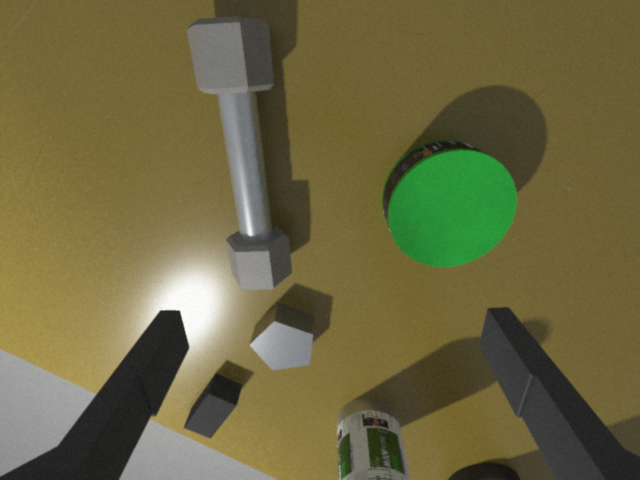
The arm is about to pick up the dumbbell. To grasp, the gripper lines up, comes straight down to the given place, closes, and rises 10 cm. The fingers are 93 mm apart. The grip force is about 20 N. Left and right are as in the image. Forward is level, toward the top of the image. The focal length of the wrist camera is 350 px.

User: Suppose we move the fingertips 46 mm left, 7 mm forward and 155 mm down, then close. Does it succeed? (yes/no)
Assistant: yes
